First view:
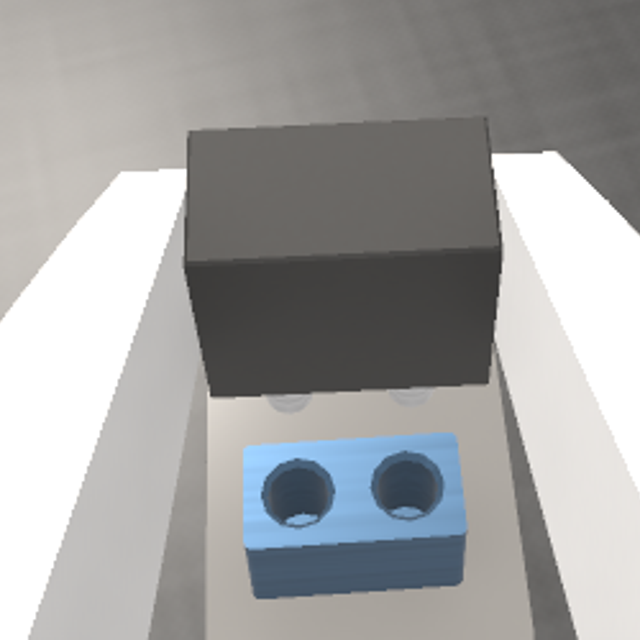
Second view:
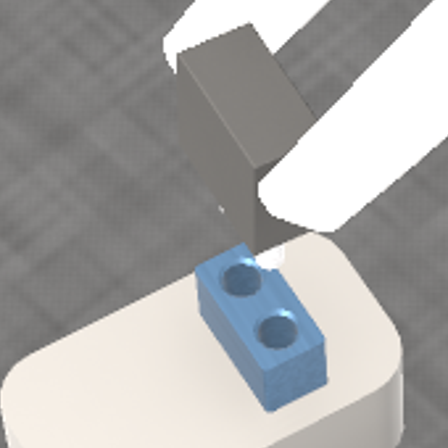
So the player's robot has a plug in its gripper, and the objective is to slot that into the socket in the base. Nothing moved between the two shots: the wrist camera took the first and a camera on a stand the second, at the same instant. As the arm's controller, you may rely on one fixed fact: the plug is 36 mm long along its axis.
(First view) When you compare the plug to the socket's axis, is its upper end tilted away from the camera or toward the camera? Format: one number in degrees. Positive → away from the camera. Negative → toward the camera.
-3
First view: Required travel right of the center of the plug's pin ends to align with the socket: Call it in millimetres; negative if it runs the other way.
0
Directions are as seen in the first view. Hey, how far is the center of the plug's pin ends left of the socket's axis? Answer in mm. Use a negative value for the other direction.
0
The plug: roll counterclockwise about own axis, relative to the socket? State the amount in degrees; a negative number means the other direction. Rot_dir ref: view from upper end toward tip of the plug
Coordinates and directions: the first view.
-1
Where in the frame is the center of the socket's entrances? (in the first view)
(352, 489)
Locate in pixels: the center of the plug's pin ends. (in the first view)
(350, 388)
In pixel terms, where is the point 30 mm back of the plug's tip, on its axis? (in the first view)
(342, 228)
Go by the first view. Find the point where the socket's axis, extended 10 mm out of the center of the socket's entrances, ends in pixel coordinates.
(350, 446)
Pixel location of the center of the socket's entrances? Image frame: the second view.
(259, 303)
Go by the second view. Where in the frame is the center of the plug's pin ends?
(251, 230)
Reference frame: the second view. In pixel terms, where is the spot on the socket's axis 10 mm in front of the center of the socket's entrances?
(256, 270)
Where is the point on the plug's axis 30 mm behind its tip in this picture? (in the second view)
(252, 117)
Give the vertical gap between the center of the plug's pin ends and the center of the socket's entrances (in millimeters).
22 mm
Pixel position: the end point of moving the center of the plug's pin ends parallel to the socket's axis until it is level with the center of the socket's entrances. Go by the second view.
(257, 303)
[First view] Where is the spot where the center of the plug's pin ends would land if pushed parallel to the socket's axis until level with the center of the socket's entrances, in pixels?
(354, 487)
